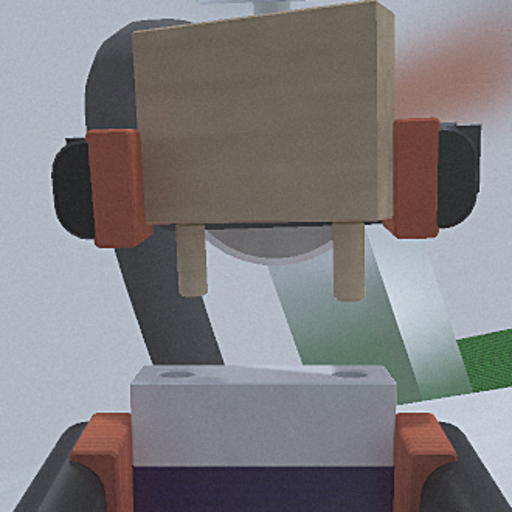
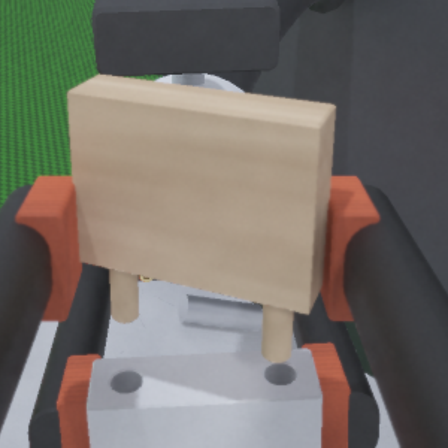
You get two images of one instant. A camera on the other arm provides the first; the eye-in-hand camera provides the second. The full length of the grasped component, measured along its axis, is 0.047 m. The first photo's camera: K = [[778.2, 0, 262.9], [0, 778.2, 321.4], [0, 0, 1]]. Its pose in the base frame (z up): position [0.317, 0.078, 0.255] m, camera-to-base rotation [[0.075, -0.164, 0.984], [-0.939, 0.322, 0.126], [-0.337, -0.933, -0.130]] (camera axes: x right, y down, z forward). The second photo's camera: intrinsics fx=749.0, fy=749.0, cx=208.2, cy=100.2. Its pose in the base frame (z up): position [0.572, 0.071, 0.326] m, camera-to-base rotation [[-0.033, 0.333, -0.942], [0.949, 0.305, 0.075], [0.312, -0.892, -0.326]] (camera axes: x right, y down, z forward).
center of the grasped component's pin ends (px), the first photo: (268, 297)
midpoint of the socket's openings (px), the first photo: (263, 373)
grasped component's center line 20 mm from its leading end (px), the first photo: (264, 184)
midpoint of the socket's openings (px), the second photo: (203, 376)
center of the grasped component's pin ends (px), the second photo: (198, 335)
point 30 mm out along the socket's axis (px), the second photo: (199, 244)
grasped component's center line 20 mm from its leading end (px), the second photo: (198, 241)
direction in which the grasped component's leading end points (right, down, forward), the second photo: [-0.01, 0.95, 0.33]
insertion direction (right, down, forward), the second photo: [0.03, 0.94, 0.35]
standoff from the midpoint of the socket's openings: 13 mm
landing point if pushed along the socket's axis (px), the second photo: (200, 391)
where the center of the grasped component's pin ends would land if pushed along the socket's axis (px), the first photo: (267, 368)
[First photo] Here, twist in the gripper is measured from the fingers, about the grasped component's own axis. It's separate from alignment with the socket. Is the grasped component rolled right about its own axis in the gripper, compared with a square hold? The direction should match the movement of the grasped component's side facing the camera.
no
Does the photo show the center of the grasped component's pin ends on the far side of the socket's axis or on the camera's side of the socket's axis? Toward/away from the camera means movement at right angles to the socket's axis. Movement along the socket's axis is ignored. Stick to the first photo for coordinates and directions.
far side
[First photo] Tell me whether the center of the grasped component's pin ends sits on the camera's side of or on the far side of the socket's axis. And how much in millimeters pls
4 mm to the far side
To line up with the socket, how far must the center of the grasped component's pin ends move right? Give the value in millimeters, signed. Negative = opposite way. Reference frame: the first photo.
-1
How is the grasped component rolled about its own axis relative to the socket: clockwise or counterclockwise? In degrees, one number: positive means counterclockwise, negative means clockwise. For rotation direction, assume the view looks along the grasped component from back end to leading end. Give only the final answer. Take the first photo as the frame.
-24
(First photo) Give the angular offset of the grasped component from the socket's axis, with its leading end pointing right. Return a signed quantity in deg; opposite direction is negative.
2
